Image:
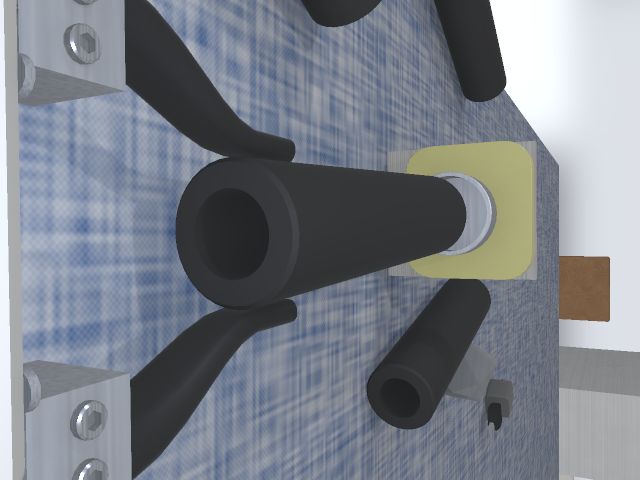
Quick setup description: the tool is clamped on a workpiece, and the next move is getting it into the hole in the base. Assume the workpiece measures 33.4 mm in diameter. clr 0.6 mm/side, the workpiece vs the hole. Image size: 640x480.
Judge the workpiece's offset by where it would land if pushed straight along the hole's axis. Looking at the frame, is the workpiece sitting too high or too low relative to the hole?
Too low
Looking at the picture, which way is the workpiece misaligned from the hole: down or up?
Down
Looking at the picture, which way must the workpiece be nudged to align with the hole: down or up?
Up
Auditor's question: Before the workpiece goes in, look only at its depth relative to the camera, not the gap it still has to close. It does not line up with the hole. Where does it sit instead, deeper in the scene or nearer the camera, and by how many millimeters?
Deeper in the scene, 3.0 mm
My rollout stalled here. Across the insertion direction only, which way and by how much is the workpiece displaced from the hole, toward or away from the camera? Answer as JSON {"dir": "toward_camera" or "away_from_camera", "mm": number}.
{"dir": "away_from_camera", "mm": 3.0}
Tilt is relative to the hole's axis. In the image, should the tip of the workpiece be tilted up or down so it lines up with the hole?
down
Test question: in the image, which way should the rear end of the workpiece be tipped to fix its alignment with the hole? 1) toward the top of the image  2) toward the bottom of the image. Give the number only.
1
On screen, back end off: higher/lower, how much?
Lower, 2.9°
